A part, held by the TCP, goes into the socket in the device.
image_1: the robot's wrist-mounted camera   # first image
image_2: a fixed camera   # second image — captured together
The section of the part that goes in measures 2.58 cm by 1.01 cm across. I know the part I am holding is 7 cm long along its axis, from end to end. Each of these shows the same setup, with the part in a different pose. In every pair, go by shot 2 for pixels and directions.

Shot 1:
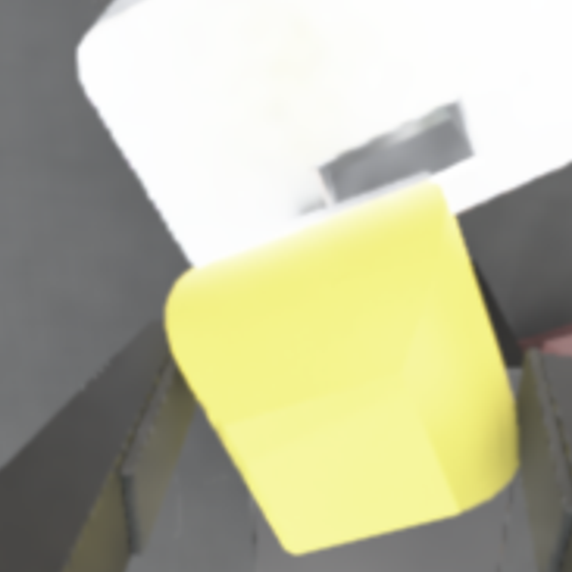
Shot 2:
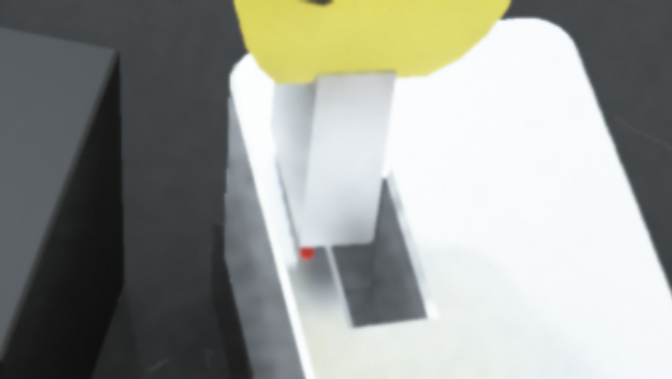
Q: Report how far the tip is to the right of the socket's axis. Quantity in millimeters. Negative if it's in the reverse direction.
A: -8.0
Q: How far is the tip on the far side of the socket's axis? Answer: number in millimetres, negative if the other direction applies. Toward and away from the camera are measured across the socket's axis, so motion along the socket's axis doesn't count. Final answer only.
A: 6.4
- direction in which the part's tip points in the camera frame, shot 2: [-0.05, 0.66, 0.75]

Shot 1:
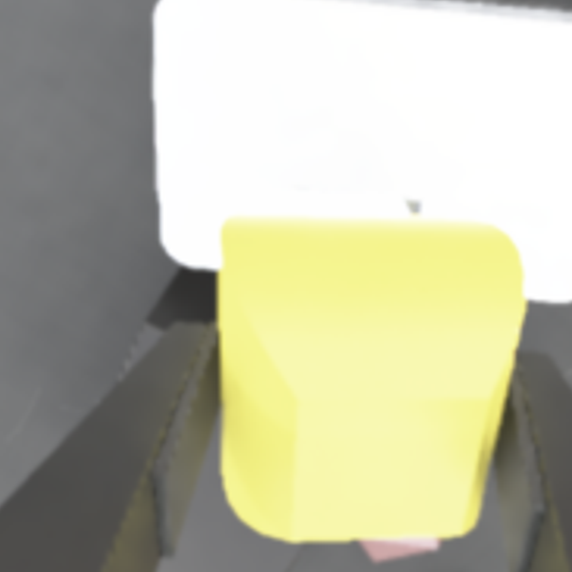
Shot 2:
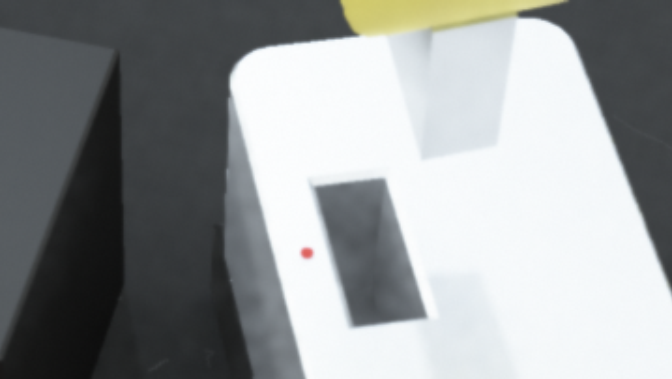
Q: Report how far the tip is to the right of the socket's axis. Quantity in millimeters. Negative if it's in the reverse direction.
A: 5.4
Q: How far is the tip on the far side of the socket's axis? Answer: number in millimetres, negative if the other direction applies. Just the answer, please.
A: 7.8
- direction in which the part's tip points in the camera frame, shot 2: [0.04, 0.38, 0.92]

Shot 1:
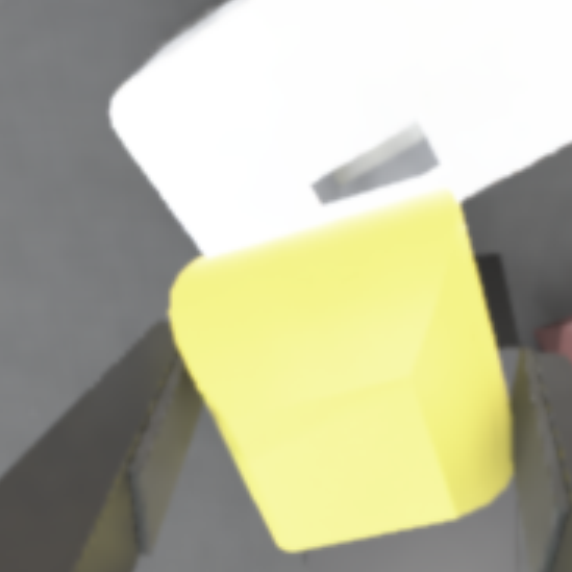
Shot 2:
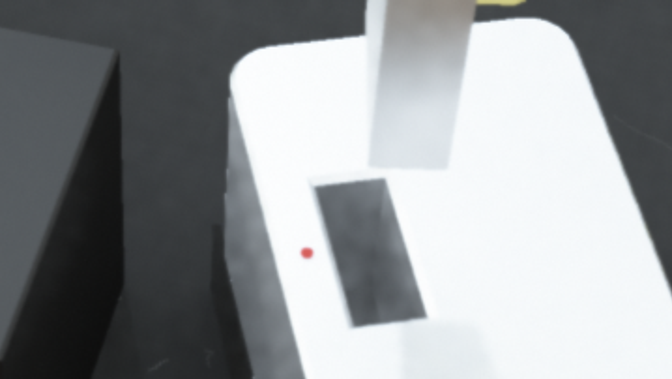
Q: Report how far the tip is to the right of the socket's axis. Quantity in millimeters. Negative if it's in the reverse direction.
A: 2.0
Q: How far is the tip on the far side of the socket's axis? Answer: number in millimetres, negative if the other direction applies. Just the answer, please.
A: -0.3
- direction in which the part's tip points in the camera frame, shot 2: [-0.02, 0.55, 0.84]
